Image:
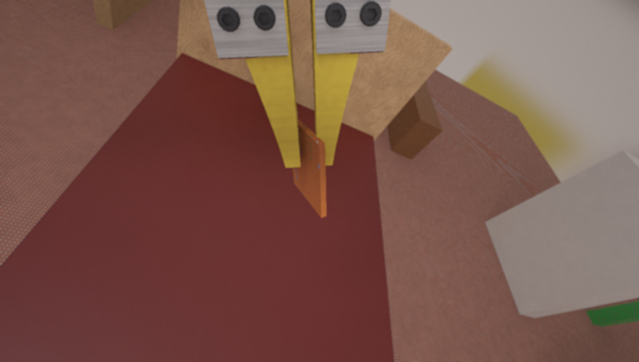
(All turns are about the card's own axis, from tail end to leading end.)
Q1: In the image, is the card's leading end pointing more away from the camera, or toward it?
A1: away
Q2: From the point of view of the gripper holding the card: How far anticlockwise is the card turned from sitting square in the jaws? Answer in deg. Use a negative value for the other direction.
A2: 25.5
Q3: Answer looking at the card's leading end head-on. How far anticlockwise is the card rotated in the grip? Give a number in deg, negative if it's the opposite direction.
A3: -25.5
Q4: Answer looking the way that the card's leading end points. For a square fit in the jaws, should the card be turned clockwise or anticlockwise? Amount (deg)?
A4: 25.5° clockwise
